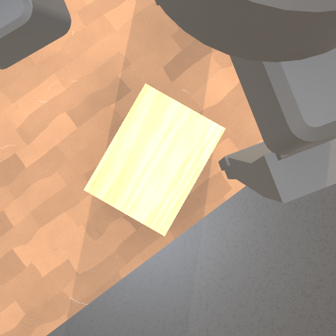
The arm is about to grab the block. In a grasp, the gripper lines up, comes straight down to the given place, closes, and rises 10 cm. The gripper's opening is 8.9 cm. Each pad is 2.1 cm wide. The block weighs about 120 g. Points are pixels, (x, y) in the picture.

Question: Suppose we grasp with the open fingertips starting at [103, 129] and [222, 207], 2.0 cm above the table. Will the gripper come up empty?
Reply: No
